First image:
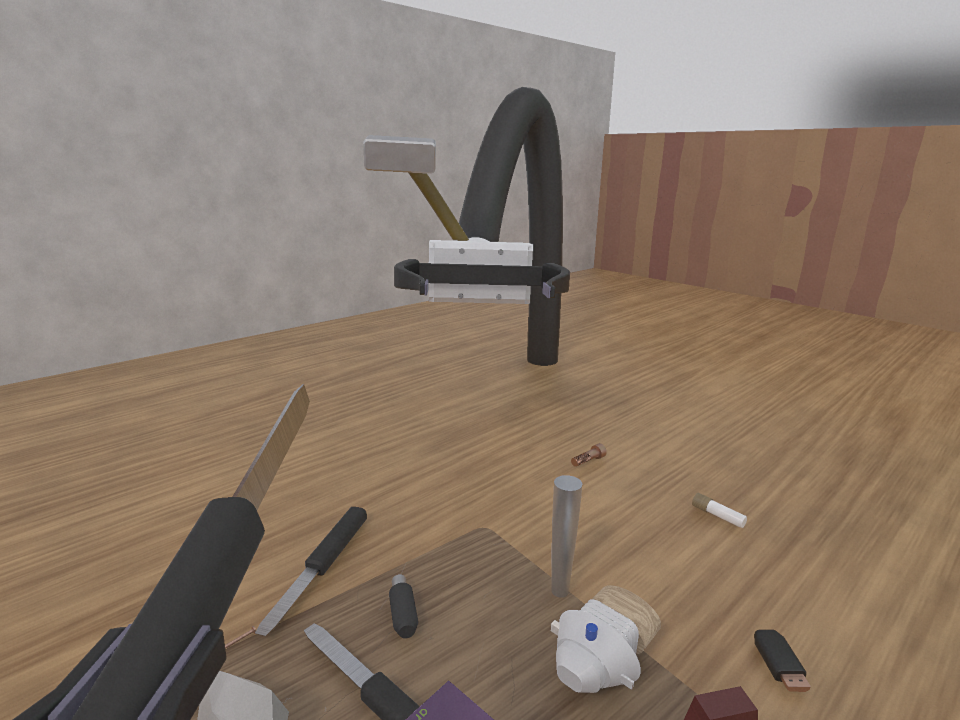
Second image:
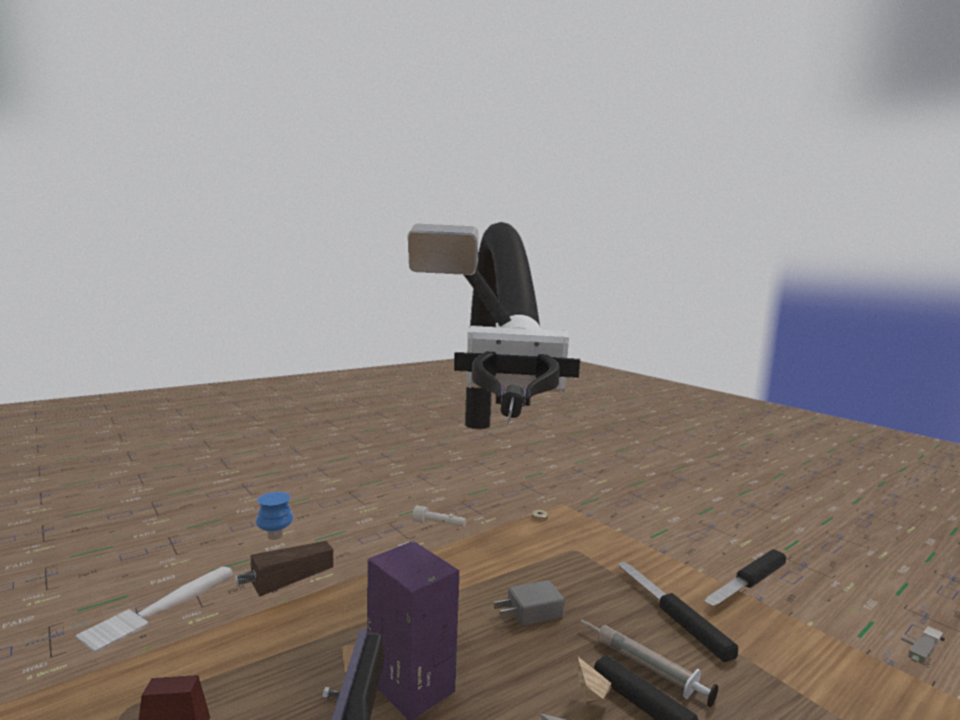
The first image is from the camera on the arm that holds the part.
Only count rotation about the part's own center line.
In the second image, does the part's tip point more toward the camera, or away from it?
toward
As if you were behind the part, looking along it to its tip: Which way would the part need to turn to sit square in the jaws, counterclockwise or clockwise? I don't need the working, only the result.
clockwise
